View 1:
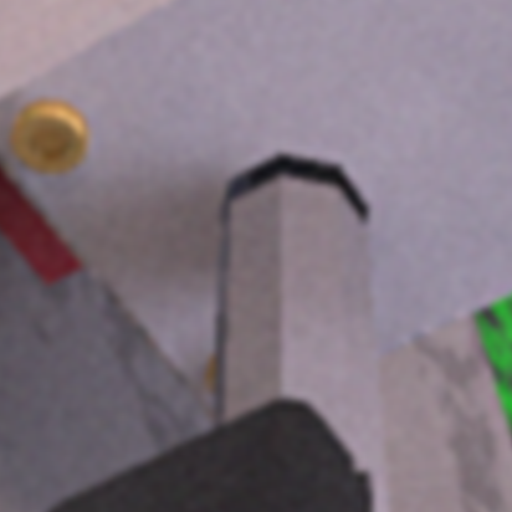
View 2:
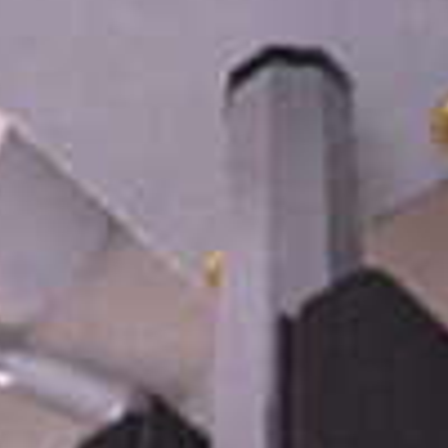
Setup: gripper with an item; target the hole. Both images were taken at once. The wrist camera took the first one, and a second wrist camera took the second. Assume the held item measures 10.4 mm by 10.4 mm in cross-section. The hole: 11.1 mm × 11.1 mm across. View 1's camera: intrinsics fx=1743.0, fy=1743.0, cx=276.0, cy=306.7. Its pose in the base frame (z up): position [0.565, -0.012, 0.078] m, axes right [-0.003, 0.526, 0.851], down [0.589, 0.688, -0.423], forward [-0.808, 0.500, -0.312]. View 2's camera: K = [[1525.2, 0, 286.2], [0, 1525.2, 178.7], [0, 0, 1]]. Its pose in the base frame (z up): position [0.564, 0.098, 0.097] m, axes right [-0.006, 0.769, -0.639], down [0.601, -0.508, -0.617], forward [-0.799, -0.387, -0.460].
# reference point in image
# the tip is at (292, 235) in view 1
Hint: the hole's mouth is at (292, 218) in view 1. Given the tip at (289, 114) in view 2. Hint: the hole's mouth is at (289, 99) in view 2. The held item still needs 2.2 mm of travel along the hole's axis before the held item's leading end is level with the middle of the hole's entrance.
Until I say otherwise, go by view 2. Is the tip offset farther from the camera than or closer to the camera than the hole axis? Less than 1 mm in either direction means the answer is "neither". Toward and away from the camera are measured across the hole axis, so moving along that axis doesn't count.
neither
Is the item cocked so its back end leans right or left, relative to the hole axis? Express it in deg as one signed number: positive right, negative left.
0
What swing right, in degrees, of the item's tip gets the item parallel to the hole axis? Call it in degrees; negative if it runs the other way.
0
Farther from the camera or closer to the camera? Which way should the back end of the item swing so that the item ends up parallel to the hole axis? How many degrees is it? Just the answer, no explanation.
0°
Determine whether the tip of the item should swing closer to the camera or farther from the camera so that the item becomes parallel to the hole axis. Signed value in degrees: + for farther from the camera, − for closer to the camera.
0
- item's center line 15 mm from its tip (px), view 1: (294, 358)
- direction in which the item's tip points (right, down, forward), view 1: [0.00, -0.60, 0.80]
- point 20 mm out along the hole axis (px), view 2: (288, 246)
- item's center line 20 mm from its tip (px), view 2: (290, 263)
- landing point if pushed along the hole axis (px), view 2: (289, 99)
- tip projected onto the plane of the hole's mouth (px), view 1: (292, 218)
